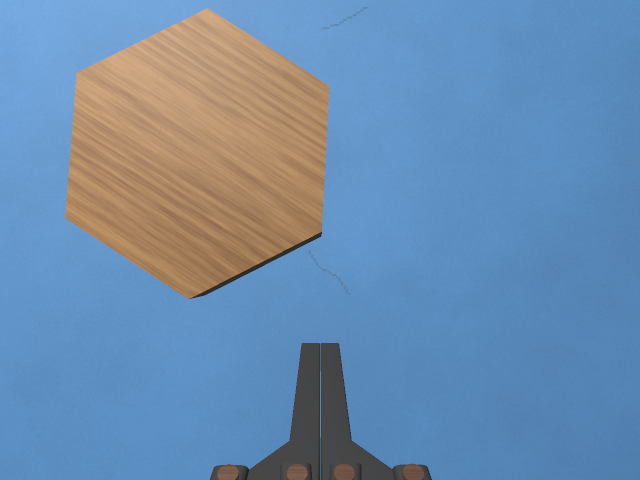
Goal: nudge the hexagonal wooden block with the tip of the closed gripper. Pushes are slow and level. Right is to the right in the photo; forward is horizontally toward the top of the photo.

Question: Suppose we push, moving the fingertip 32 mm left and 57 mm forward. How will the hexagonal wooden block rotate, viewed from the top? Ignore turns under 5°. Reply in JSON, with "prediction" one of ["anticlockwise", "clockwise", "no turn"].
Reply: {"prediction": "no turn"}

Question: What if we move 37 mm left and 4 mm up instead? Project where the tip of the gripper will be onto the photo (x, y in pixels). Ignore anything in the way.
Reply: (191, 367)

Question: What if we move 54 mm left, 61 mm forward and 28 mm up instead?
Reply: (104, 140)

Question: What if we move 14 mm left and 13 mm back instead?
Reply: (274, 409)
